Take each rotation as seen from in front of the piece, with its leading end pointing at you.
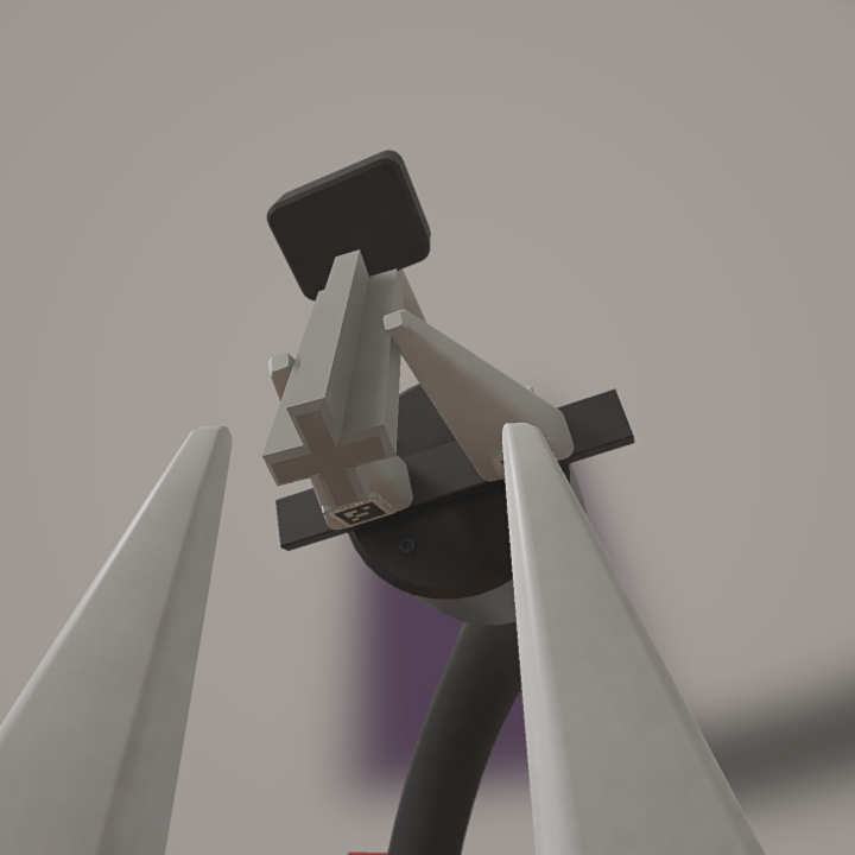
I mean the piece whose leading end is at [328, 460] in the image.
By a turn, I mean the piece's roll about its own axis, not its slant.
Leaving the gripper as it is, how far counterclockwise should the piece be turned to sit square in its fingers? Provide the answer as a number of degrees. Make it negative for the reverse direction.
5
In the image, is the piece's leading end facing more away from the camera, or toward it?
Toward
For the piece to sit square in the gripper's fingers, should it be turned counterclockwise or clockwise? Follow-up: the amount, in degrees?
5 degrees counterclockwise
